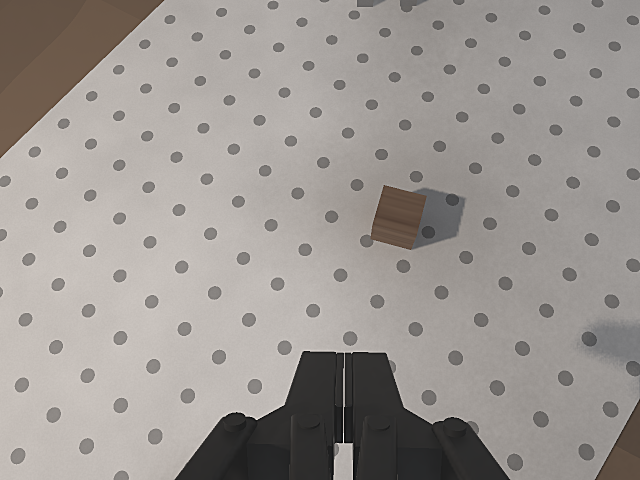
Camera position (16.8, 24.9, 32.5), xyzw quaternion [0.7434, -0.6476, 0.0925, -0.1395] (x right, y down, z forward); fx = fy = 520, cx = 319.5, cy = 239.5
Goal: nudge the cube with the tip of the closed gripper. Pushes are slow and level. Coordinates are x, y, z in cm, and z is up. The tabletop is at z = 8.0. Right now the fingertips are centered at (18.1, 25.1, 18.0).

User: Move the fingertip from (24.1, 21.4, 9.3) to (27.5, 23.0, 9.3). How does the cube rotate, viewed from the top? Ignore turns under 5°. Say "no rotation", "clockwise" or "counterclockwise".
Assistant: counterclockwise
